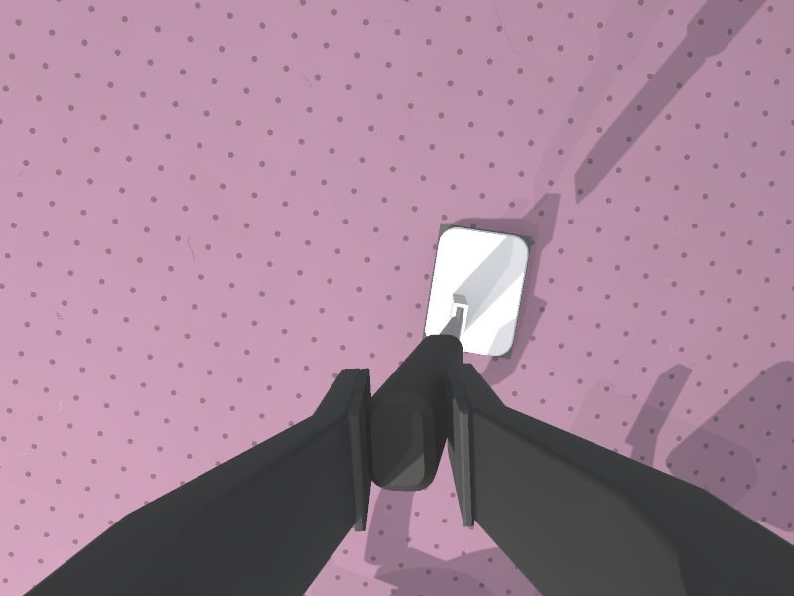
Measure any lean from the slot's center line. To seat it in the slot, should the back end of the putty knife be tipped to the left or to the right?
right
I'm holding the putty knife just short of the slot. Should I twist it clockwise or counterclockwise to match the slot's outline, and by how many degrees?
Clockwise, 11 degrees.
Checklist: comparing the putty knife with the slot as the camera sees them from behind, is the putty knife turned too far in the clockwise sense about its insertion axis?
No
